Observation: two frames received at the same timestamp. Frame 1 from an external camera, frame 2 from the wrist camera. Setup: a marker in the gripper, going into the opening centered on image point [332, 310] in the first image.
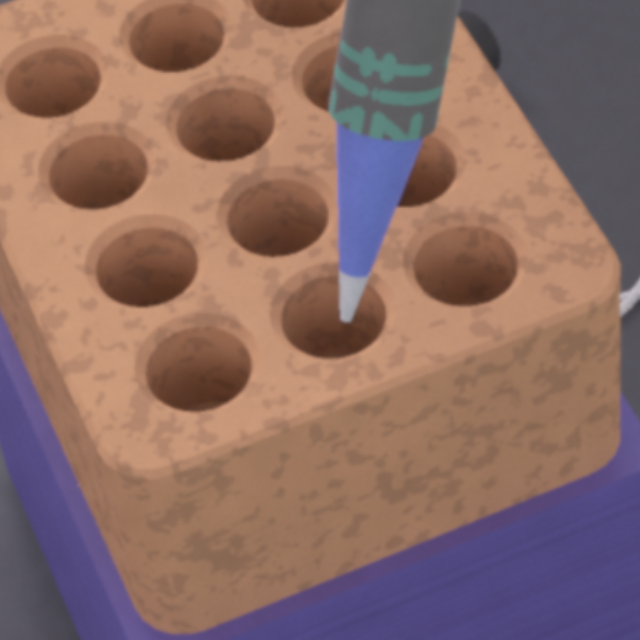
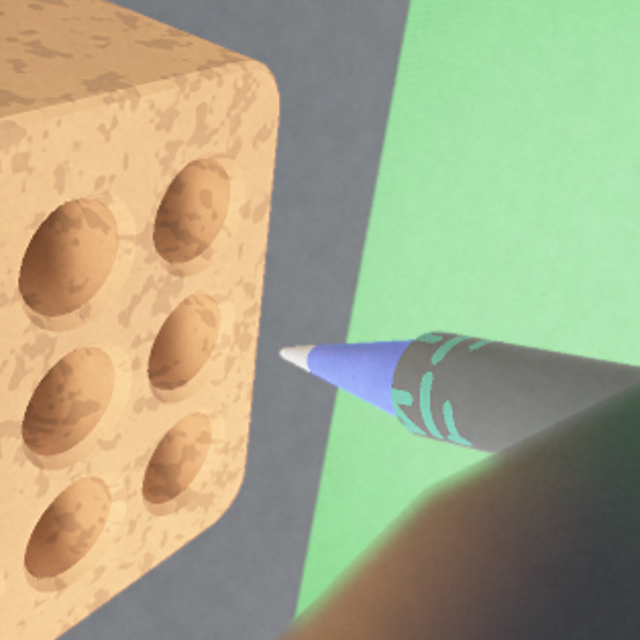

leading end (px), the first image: (345,319)
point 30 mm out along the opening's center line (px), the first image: (317,184)
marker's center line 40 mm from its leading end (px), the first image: (388,80)
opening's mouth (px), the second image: (193,345)
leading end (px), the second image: (284,352)
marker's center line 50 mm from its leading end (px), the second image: (513,400)
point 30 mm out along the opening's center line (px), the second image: (359,419)
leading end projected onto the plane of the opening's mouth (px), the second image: (234,330)
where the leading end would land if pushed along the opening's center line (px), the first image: (350,358)
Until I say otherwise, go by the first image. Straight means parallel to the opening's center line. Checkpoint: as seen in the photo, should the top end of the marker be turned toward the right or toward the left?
left
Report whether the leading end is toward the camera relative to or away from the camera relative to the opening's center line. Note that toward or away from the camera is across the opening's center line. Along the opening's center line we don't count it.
toward
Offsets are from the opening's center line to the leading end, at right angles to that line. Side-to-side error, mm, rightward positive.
2 mm
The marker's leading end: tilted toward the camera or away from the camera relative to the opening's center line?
toward
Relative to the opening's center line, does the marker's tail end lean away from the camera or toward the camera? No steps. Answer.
away
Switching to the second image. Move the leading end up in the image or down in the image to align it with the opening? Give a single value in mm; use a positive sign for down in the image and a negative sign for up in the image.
5
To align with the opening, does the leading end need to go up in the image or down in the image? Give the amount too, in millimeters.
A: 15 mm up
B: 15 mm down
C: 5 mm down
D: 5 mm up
C
